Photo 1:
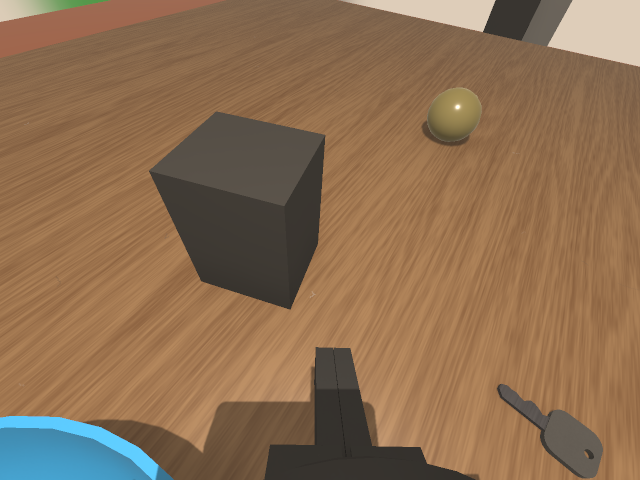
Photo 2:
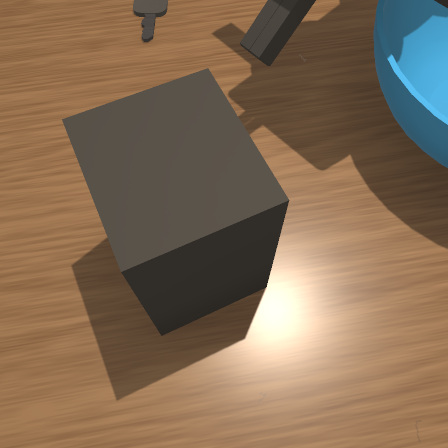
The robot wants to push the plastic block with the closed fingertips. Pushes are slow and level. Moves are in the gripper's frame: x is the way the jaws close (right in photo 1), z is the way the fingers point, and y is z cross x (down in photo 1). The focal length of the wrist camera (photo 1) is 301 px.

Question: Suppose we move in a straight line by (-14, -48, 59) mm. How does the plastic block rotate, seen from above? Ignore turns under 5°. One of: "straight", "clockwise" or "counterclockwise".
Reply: counterclockwise

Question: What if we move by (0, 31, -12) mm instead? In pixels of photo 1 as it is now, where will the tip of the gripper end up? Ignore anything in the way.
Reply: (329, 458)

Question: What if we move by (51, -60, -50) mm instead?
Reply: (630, 240)

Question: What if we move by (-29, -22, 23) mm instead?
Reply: (267, 285)

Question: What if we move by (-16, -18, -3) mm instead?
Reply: (291, 320)

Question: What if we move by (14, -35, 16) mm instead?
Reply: (367, 266)

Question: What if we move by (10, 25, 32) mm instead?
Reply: (345, 370)

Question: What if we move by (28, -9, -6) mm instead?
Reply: (409, 351)

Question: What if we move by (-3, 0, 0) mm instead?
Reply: (325, 362)
